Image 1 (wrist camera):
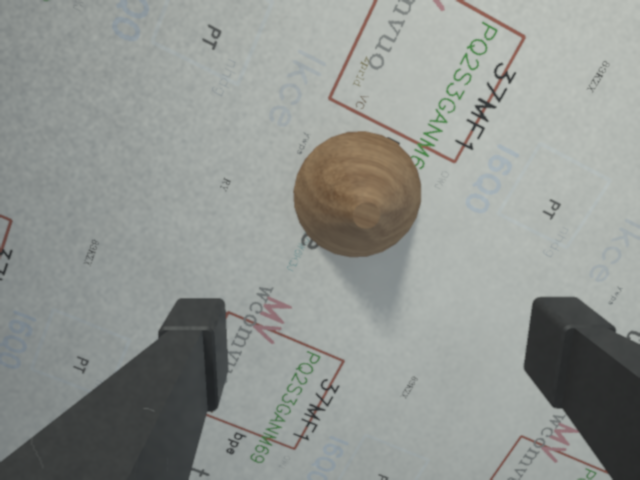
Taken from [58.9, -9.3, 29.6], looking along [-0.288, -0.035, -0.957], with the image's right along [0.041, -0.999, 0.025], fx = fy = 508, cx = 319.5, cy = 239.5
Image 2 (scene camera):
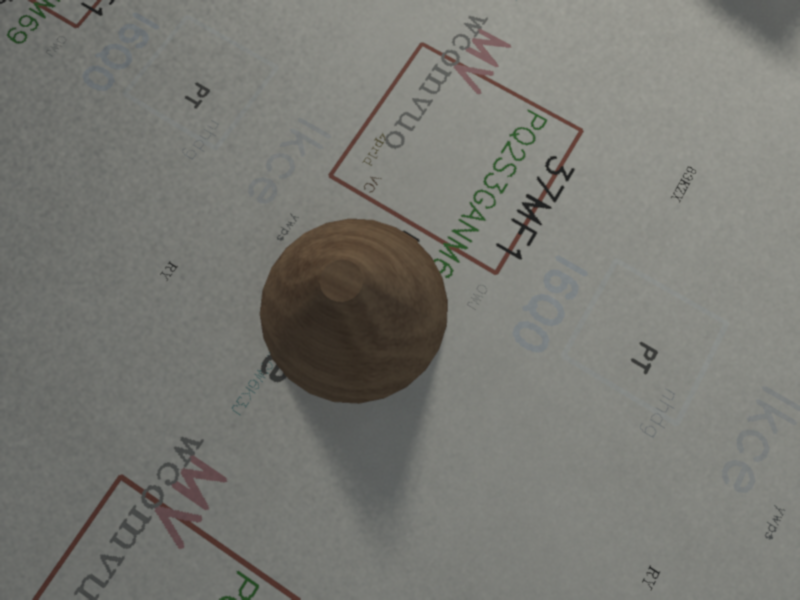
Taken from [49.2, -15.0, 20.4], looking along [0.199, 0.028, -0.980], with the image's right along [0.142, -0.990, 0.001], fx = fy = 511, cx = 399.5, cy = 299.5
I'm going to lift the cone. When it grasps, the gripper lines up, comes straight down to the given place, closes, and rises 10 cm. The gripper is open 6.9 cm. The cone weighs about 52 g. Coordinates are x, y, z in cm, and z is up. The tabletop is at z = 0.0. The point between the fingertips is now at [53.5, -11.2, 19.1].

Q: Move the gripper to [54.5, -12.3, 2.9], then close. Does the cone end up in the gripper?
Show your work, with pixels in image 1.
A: Open fingertips: [294, 175] and [424, 176]
Their height above the table: 2.9 cm
Way in: clear.
The fingers overlap it by 1.3 cm from their tips.
They meet a corner or a slope.
That's too steep for friction to hold.
Answer: No
